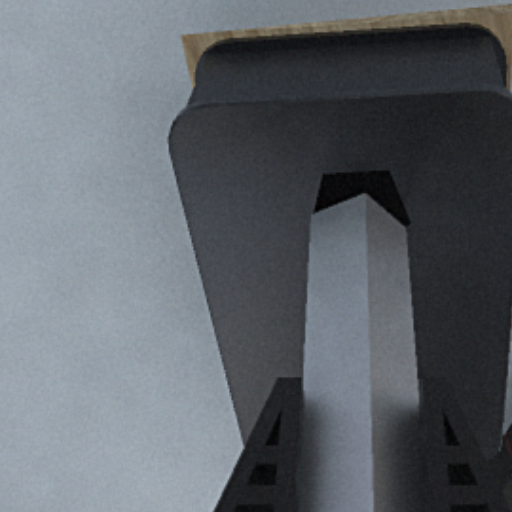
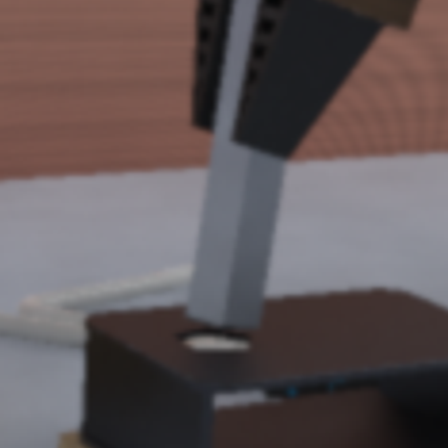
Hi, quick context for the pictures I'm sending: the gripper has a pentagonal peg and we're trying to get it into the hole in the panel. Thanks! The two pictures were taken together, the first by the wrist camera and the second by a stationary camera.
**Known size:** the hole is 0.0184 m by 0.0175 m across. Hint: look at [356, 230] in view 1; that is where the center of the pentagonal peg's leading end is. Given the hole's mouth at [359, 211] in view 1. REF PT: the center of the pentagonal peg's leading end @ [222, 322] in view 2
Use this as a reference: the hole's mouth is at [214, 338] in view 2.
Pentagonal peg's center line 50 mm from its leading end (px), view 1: [359, 471]
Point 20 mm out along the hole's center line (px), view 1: [357, 278]
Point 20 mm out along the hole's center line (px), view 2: [220, 252]
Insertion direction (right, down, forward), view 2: [-0.09, 0.95, 0.29]
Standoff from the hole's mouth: 3.9 mm
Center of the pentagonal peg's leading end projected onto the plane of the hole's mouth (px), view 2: [221, 339]
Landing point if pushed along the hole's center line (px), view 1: [356, 218]

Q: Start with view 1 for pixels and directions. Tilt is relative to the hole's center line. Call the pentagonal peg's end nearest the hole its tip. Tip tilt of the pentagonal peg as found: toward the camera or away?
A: As found, the tip is tilted 6° toward the camera.

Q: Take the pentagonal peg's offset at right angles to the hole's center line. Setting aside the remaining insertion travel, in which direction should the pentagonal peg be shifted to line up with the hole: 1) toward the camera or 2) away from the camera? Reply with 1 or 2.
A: 1

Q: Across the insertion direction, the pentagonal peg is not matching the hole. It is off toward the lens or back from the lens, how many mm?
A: Back from the lens, 1.4 mm.

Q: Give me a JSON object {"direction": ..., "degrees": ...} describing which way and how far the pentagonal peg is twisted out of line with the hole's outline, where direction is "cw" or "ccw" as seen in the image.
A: {"direction": "ccw", "degrees": 22}

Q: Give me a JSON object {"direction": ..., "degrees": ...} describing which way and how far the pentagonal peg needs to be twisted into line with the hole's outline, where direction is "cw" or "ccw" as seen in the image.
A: {"direction": "cw", "degrees": 22}

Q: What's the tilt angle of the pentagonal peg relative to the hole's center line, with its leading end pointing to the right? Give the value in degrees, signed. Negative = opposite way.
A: -1

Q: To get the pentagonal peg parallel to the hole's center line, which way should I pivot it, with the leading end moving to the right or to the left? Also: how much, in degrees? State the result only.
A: Right, 1°

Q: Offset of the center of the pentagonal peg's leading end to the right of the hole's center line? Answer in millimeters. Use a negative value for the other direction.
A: -0.5

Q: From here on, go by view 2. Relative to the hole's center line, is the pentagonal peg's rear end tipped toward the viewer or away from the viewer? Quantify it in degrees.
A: Away, 4°

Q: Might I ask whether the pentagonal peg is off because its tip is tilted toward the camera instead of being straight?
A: Yes

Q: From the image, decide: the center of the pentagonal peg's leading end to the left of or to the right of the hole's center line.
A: Right

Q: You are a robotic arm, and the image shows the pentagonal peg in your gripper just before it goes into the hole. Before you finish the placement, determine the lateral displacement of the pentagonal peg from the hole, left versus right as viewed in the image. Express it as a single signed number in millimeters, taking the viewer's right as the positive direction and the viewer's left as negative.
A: +1.4 mm
